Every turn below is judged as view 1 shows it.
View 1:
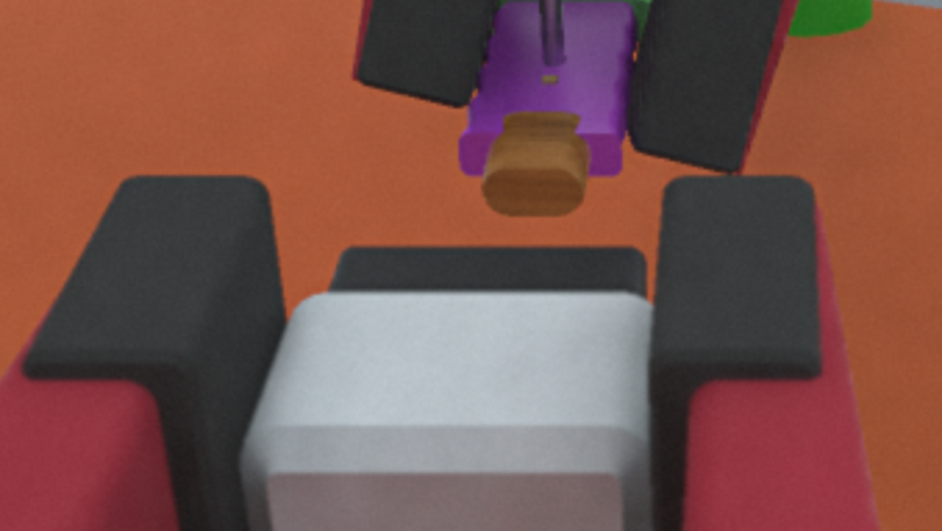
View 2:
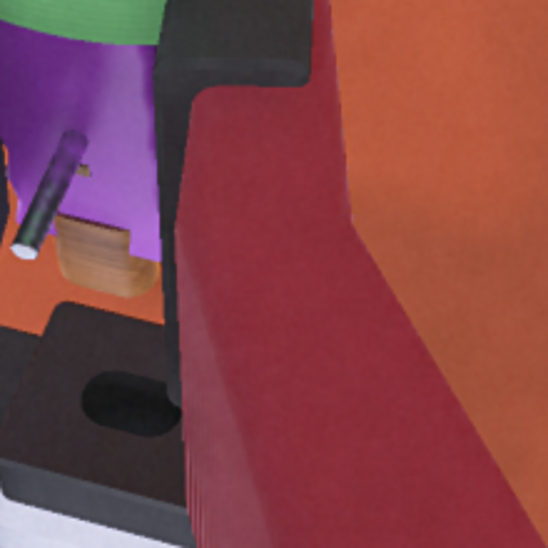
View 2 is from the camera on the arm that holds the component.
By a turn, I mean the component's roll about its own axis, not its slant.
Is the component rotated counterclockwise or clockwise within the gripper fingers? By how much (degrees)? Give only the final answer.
counterclockwise, 15°
